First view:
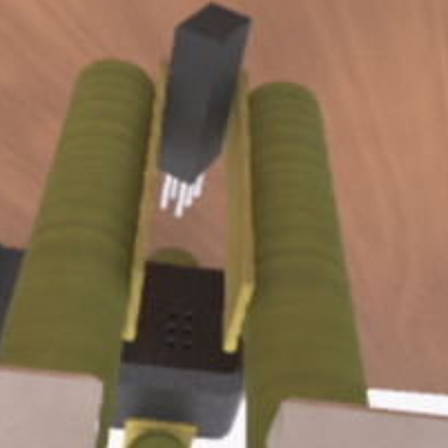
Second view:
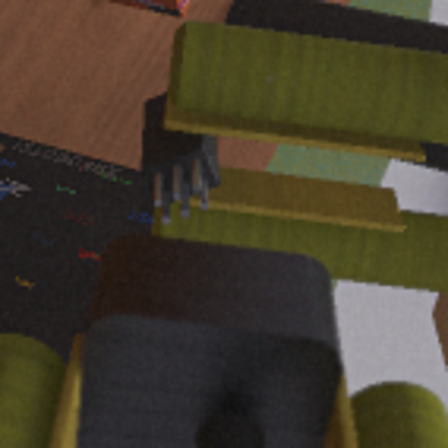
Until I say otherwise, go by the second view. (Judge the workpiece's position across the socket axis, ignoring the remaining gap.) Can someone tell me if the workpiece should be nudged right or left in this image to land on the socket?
It should be nudged right.
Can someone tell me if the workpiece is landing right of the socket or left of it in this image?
It's landing left of it.
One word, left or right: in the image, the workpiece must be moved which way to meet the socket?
right
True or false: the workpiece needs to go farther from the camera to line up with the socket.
True
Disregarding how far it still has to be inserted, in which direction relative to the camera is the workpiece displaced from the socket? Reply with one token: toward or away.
toward
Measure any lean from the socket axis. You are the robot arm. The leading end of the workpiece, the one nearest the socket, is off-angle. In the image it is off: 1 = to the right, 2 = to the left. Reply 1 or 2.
1
